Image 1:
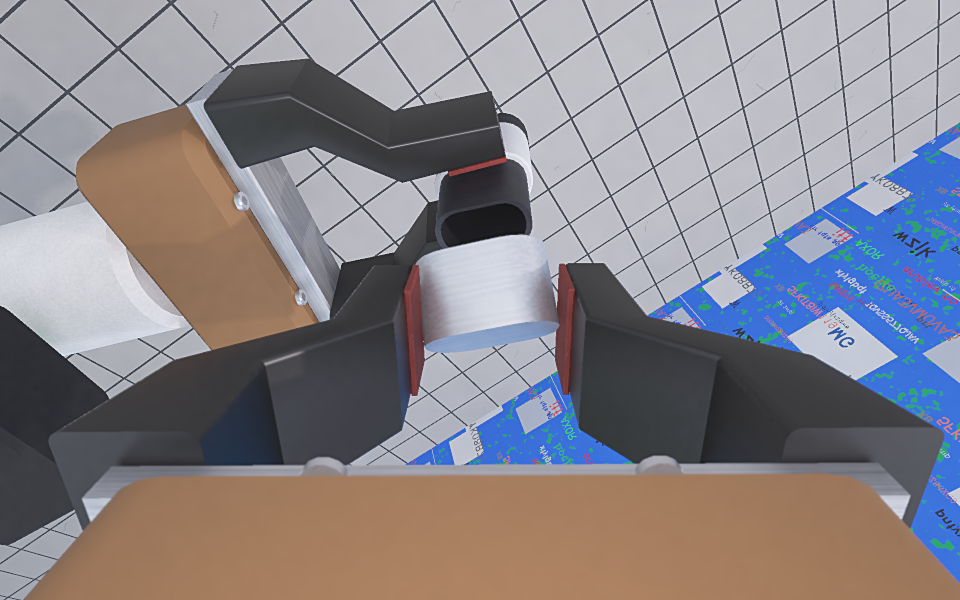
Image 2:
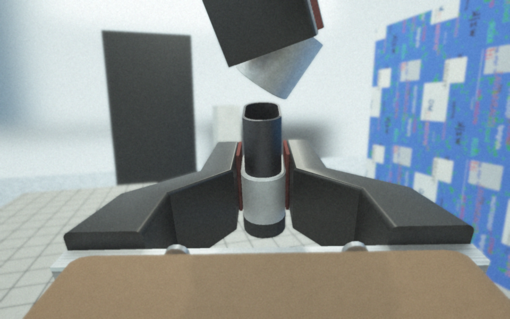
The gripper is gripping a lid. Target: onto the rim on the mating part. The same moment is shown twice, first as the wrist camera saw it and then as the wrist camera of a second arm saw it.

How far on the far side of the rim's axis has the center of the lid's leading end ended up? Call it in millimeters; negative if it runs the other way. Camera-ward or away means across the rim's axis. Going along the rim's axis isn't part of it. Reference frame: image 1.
0
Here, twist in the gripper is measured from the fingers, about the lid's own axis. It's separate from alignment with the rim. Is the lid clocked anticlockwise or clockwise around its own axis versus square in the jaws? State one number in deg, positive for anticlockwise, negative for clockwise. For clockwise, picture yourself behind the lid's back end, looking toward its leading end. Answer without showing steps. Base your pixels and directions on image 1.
11
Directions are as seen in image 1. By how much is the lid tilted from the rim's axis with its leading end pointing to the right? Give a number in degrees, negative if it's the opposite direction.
-9
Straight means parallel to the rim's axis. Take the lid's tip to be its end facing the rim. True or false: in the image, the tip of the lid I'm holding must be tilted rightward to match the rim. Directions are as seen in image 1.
True
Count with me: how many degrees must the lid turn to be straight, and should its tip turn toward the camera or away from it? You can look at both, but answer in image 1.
33 degrees, away from the camera.
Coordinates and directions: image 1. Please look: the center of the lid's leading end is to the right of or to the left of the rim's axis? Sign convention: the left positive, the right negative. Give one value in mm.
1
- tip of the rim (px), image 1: (483,228)
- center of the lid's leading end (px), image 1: (479,256)
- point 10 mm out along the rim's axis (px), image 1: (483,252)
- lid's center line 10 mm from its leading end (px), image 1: (486,297)
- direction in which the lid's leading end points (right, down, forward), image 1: [-0.14, -0.95, 0.27]
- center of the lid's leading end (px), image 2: (261,78)
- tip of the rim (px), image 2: (261,110)
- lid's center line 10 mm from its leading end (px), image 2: (277,52)
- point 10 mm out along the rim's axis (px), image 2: (261,82)
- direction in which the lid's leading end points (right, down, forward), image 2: [-0.53, 0.76, 0.37]
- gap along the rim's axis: 11 mm
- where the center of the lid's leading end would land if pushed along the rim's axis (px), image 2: (261,111)
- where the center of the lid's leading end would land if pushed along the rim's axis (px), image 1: (480,229)
